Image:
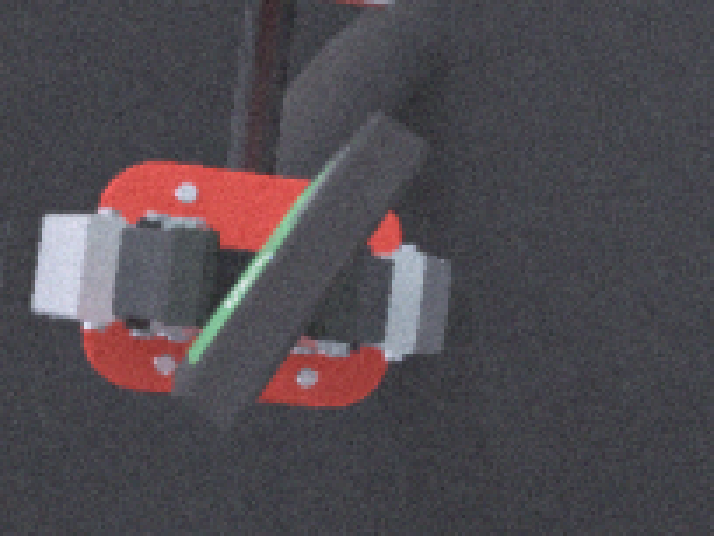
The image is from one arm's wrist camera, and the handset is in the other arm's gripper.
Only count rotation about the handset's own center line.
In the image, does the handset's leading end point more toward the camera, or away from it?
Toward
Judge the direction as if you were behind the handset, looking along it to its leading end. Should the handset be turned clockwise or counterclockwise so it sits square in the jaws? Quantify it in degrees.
Clockwise, 27°
